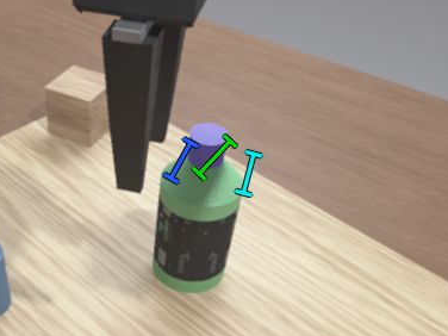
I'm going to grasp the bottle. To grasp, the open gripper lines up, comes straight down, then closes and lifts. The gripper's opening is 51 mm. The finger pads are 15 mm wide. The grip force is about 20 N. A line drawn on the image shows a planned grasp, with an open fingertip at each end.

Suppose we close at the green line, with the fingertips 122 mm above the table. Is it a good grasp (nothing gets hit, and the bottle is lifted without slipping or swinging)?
Yes
